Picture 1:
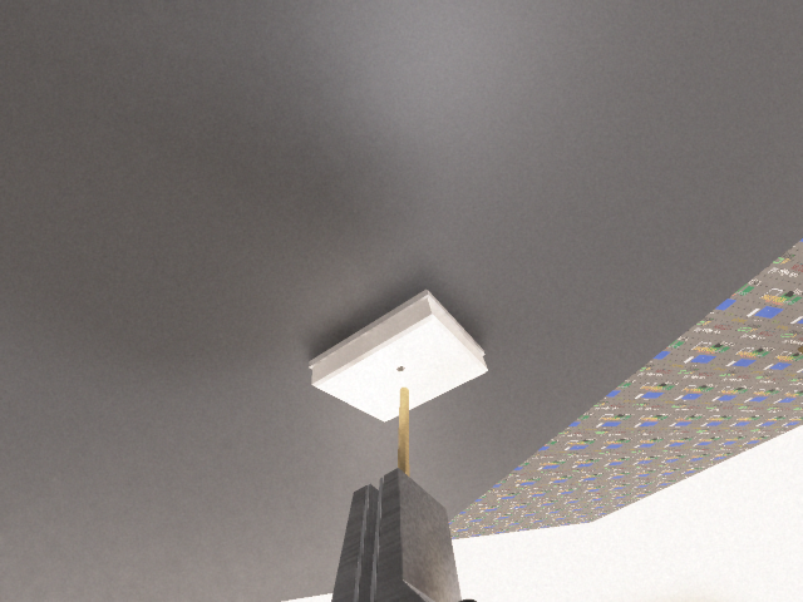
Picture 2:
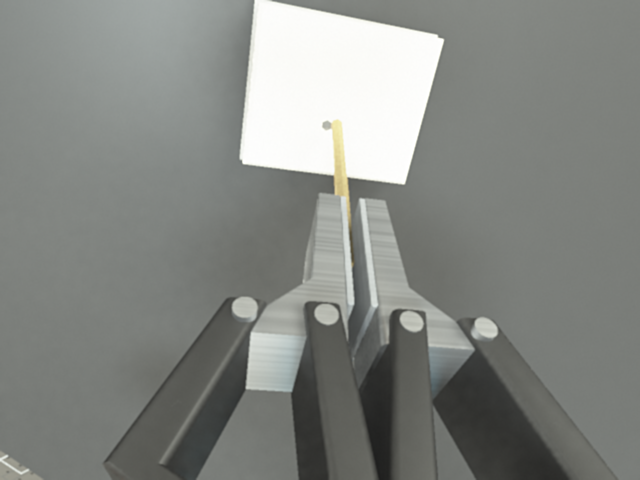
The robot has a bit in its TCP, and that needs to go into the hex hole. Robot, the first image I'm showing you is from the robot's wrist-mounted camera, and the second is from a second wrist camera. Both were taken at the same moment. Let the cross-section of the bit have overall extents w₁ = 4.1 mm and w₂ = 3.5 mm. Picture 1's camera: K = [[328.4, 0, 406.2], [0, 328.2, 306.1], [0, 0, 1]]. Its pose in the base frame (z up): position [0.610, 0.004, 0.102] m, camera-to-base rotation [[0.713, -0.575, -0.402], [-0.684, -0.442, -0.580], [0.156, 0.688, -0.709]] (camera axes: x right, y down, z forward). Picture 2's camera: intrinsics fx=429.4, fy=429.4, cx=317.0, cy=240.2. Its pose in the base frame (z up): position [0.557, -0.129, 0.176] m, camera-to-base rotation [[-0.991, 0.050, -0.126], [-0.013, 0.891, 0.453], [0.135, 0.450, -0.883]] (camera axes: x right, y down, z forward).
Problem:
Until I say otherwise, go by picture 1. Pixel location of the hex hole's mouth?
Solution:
(400, 368)
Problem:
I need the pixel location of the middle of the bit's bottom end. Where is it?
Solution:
(404, 389)
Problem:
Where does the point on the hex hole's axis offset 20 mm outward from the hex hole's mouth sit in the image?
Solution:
(407, 408)
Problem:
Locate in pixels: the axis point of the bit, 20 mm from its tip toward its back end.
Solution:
(403, 423)
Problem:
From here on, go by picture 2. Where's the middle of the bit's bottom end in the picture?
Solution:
(336, 123)
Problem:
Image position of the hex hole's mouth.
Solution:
(326, 125)
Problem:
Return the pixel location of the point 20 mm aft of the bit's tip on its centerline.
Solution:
(339, 156)
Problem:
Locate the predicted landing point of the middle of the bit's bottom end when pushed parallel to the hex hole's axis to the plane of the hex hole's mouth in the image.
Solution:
(332, 118)
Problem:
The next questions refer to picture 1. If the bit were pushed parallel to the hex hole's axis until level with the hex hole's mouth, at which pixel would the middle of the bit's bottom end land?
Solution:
(401, 373)
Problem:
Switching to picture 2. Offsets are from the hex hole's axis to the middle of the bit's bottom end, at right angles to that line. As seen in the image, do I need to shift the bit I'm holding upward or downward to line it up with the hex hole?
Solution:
downward
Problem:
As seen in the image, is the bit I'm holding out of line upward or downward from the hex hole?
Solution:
upward
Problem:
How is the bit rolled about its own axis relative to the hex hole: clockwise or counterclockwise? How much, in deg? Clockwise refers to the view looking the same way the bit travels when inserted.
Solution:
counterclockwise, 2°
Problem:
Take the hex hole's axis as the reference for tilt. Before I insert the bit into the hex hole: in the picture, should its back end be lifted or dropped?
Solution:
Lifted
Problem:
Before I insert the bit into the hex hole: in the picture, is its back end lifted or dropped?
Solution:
Dropped
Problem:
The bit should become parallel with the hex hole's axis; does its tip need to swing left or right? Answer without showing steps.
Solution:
left
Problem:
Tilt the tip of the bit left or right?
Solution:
Left
